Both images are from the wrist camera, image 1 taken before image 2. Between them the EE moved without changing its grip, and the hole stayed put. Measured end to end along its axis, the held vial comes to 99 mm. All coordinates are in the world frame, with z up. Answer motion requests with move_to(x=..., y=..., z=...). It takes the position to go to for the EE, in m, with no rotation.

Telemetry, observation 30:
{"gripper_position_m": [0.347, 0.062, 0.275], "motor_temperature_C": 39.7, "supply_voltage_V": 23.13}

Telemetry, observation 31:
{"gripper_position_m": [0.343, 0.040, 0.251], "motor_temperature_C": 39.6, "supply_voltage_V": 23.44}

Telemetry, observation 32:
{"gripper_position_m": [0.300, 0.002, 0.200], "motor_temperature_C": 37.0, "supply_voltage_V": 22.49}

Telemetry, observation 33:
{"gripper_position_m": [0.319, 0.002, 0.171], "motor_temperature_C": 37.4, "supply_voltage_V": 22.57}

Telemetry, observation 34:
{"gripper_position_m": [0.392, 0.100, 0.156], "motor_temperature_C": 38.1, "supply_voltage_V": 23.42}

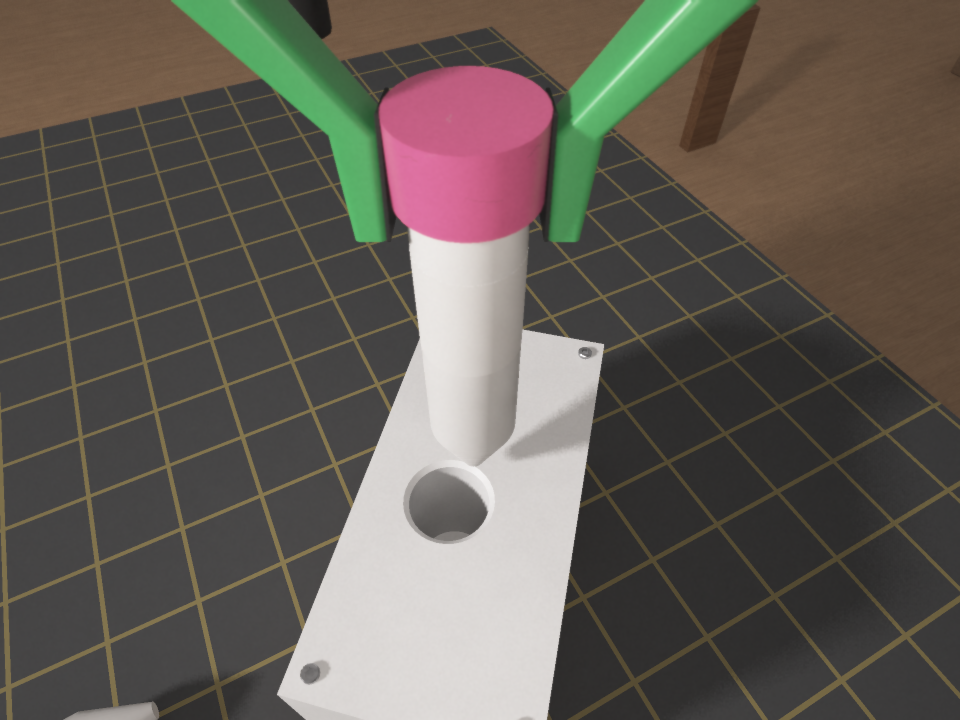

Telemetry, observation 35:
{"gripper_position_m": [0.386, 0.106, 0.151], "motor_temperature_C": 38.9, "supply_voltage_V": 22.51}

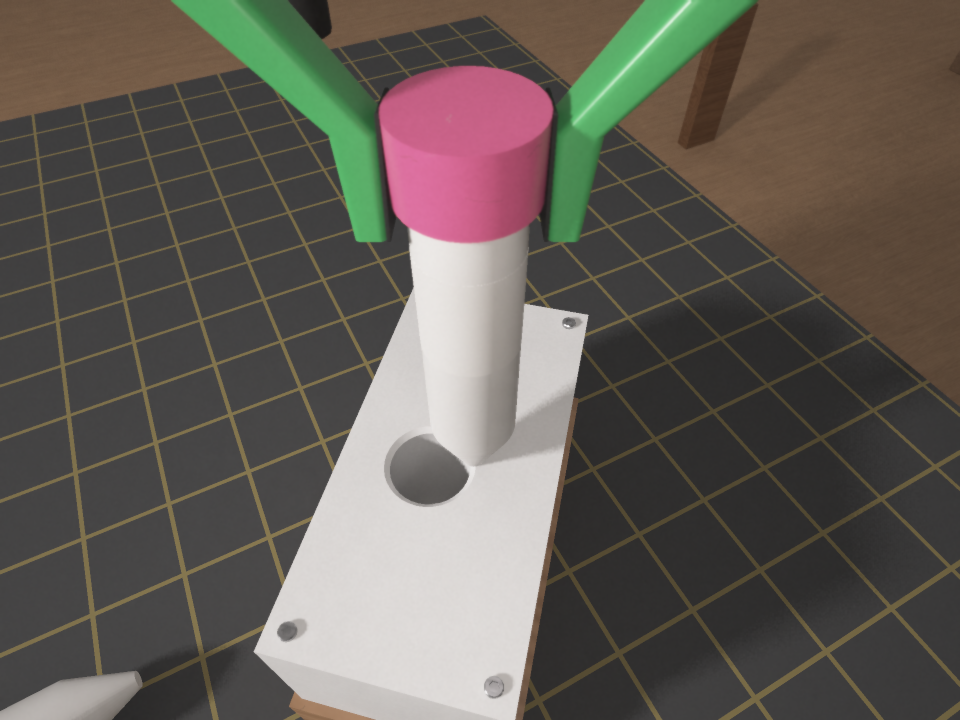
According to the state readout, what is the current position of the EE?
[0.386, 0.106, 0.151]
